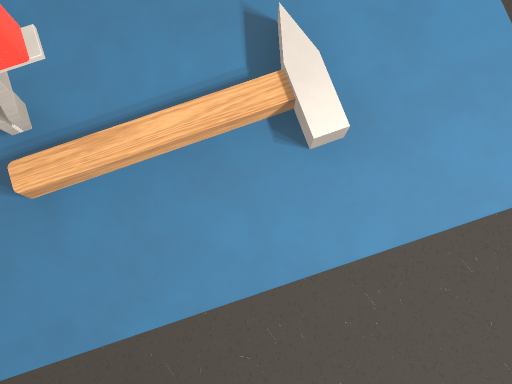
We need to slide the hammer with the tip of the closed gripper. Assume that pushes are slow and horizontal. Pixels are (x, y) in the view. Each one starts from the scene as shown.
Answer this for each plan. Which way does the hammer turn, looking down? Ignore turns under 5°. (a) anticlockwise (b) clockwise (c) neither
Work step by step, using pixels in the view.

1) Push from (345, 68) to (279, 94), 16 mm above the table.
Center of mass: (290, 91)
Looking along the push, its line passes 1 mm right of the center of mass.
That leaves almost no lever to turn it.
Answer: c

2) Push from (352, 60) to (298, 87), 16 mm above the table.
Center of mass: (290, 91)
The line of the push goes through the center of mass.
That leaves almost no lever to turn it.
Answer: c

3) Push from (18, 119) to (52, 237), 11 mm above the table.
Center of mass: (290, 91)
Looking along the push, its line passes 215 mm right of the center of mass.
Pushing on the right turns it counterclockwise.
Answer: a

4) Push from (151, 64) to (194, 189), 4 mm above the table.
Center of mass: (290, 91)
Looking along the push, its line passes 100 mm right of the center of mass.
Pushing on the right turns it counterclockwise.
Answer: a

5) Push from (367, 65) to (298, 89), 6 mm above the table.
Center of mass: (290, 91)
Looking along the push, its line passes 3 mm right of the center of mass.
That leaves almost no lever to turn it.
Answer: c

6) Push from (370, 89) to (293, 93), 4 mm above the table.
Center of mass: (290, 91)
Looking along the push, its line passes 2 mm right of the center of mass.
That leaves almost no lever to turn it.
Answer: c
